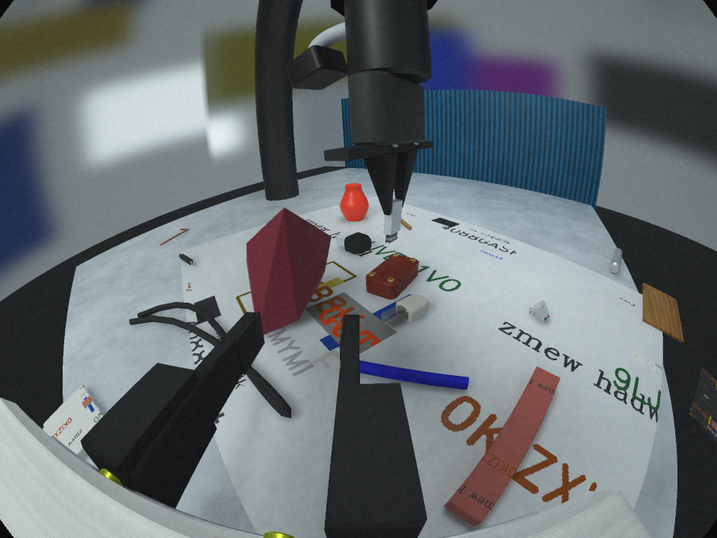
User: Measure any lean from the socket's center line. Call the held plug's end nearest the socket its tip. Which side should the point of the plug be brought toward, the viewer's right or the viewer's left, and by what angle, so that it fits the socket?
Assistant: The viewer's right, 4.2°

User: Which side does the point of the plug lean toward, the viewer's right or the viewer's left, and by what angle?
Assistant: The viewer's left, 4.2°

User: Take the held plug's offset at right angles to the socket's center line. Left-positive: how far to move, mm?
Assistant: 5 mm

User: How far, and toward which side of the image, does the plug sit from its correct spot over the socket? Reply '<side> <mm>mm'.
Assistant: right 5mm
